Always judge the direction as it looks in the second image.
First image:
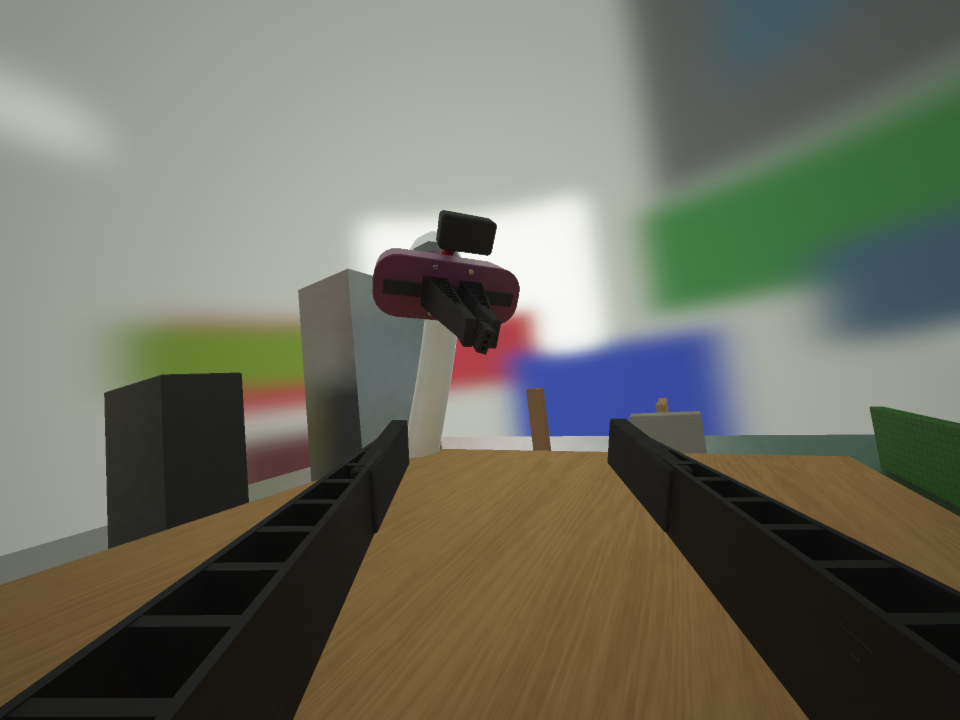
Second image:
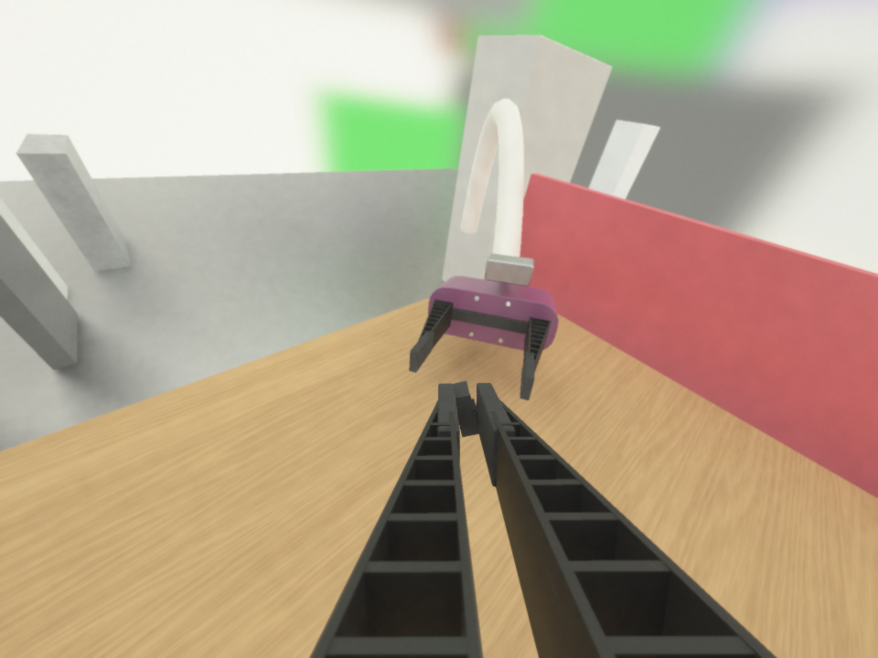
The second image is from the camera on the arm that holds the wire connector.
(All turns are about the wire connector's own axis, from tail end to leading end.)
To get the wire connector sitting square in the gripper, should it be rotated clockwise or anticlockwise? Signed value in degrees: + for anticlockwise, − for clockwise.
-13
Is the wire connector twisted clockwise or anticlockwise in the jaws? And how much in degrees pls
Anticlockwise, 13°
